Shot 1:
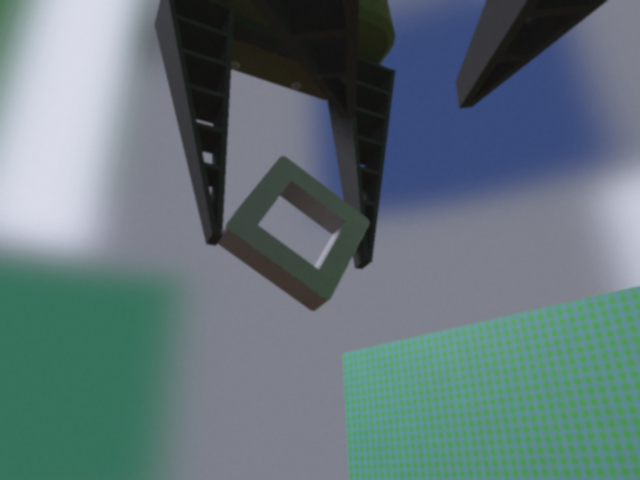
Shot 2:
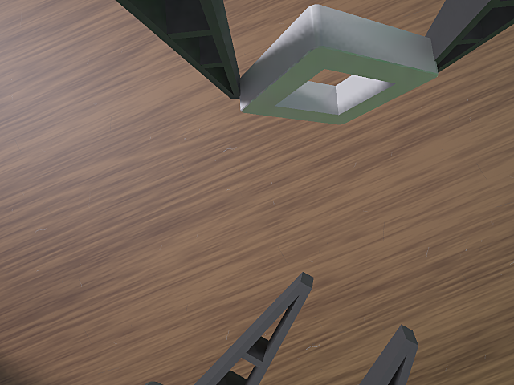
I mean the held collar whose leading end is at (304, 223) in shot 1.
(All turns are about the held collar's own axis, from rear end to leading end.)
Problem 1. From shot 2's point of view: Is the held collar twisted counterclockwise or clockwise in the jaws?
Clockwise
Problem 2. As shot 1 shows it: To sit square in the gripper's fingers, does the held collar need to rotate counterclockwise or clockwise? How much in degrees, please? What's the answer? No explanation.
Counterclockwise, 31°
